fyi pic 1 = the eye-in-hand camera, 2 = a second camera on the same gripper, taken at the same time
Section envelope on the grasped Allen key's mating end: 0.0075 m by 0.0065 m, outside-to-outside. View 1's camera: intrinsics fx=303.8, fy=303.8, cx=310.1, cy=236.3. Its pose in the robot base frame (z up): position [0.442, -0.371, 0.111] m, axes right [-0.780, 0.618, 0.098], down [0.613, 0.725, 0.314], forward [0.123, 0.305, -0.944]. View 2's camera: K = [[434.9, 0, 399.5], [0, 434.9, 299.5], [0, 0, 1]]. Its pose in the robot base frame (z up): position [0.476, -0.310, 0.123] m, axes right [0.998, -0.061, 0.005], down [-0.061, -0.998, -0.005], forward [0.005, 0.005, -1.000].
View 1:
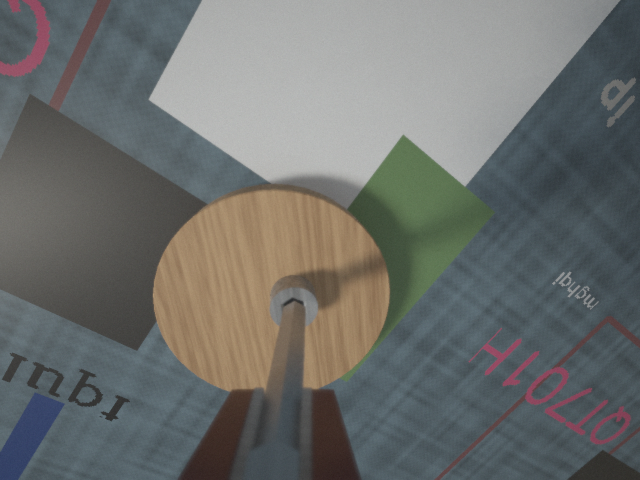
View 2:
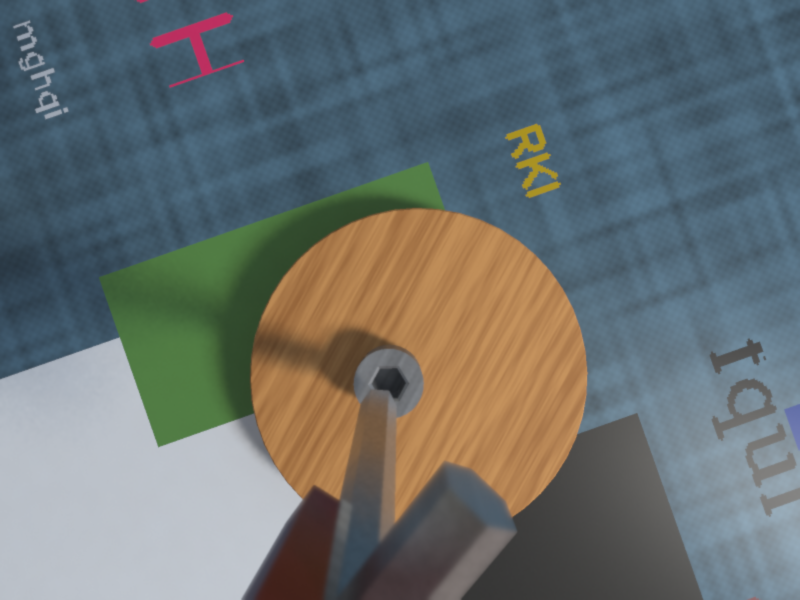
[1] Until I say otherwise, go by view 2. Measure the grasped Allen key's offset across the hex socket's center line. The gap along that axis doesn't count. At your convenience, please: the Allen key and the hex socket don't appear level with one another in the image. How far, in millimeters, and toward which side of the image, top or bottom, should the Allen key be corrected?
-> Toward the top, 2.8 mm
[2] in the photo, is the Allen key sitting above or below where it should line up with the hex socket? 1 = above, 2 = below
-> 2
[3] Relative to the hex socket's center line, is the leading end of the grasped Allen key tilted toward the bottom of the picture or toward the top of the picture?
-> Up
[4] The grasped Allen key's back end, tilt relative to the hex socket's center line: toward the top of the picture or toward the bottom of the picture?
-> Down
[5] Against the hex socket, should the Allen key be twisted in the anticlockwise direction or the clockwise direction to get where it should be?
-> anticlockwise
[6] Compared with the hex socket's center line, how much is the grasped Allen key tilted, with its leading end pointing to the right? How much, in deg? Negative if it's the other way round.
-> 0
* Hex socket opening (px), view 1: (294,309)
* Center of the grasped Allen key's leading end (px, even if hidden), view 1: (294,312)
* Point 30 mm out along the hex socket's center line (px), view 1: (300,379)
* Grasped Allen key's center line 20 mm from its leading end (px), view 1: (290,348)
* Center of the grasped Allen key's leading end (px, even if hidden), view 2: (378,403)
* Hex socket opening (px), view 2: (388,383)
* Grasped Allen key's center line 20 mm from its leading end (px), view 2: (372,454)
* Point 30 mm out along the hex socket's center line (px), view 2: (384,420)
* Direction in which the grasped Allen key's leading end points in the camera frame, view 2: [0.00, -0.17, 0.99]
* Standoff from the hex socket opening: 7.2 mm
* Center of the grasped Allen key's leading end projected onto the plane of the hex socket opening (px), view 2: (380,396)
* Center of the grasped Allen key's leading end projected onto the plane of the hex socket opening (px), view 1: (293,299)
